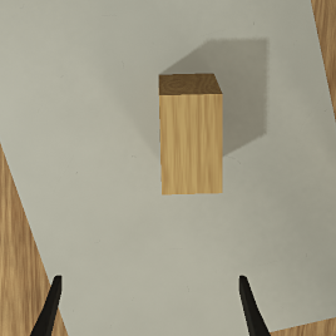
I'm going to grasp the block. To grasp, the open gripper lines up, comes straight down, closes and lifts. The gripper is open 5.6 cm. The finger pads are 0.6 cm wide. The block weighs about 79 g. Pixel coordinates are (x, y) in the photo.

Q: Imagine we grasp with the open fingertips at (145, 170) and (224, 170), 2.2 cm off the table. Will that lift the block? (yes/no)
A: yes
